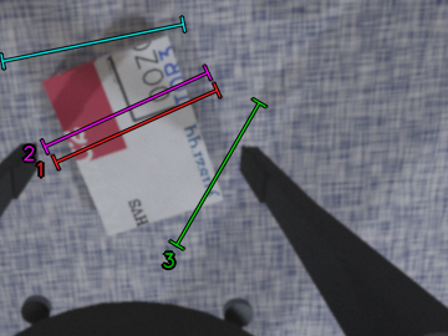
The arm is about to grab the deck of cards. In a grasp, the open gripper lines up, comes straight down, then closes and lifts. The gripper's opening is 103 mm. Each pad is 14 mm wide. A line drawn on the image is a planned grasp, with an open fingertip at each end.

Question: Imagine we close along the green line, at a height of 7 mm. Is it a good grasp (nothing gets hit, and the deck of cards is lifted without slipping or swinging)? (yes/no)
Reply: no
